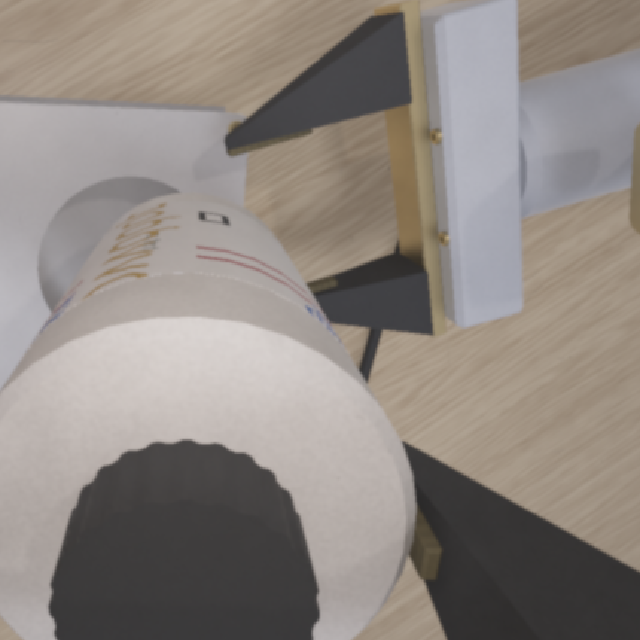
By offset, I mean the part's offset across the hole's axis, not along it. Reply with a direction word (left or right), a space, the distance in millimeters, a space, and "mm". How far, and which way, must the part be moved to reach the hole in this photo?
left 11.6 mm

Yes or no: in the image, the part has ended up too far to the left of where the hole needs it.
No

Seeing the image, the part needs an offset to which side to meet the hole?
The left

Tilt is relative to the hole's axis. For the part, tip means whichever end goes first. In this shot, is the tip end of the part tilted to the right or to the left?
It's tilted to the right.

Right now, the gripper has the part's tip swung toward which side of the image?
Right
